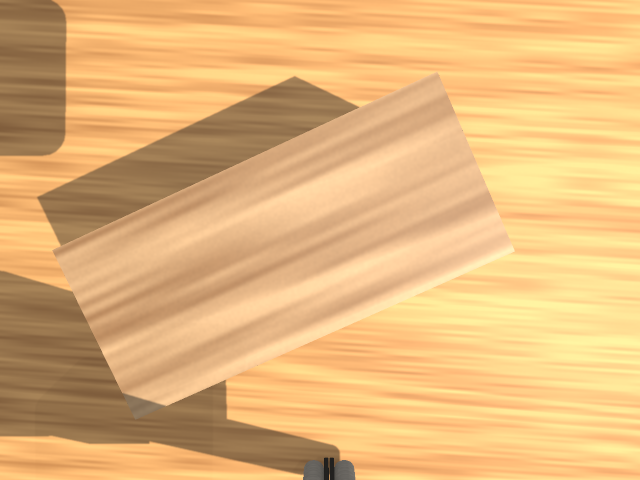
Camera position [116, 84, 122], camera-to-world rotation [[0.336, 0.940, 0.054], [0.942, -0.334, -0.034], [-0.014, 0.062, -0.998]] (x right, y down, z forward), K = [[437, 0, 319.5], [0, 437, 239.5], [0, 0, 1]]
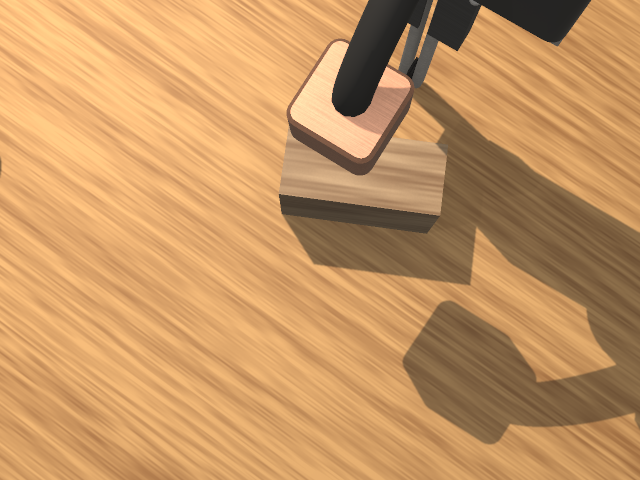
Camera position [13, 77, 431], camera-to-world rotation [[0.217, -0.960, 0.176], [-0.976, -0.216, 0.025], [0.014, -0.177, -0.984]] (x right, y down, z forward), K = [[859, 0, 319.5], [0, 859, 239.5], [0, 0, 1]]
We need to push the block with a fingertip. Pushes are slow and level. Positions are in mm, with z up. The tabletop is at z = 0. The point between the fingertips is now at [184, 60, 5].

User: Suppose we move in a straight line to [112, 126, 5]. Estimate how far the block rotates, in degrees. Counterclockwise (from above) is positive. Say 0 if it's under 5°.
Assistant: 26

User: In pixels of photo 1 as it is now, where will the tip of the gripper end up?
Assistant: [473, 147]
